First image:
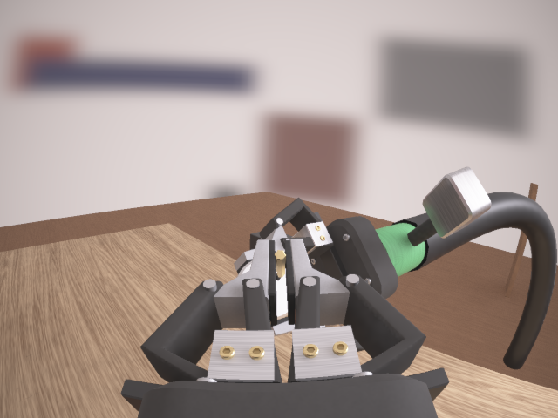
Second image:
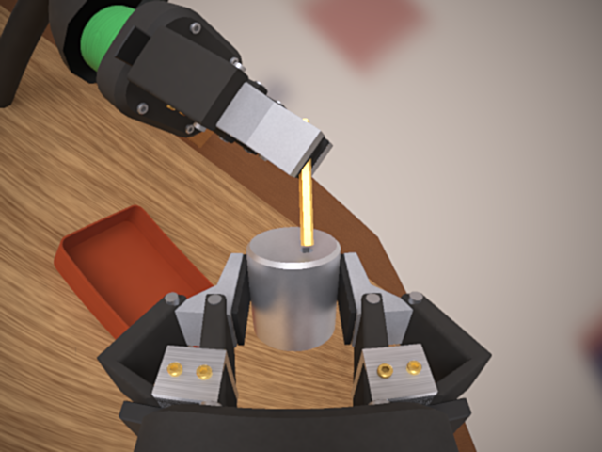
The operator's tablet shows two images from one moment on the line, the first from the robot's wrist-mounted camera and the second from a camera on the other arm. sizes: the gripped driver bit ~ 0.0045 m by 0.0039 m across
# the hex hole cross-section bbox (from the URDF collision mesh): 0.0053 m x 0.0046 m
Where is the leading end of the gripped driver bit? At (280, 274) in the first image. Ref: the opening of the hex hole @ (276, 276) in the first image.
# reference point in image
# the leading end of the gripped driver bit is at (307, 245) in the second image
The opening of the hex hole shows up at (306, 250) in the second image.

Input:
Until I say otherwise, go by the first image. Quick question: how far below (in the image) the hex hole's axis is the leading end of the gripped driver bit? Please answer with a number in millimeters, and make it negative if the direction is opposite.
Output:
-0.8
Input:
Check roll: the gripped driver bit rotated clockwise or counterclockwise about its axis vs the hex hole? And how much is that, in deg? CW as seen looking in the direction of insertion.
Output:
Can't tell exactly from this view: probably between 5° clockwise and 26° counterclockwise. A closer look or another angle would help.
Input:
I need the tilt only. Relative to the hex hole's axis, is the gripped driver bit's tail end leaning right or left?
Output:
Left
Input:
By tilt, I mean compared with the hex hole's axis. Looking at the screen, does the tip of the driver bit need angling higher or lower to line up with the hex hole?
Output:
Lower
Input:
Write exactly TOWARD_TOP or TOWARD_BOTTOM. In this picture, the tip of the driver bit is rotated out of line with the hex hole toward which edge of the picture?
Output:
TOWARD_TOP
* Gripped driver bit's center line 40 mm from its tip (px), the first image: (280, 257)
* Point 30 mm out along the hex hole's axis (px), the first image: (298, 256)
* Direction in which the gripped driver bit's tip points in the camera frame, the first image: [0.01, 0.39, 0.92]
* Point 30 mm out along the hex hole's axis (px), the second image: (307, 166)
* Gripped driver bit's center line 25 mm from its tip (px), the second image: (305, 174)
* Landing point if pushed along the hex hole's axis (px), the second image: (307, 252)
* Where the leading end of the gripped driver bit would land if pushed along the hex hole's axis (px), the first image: (279, 275)
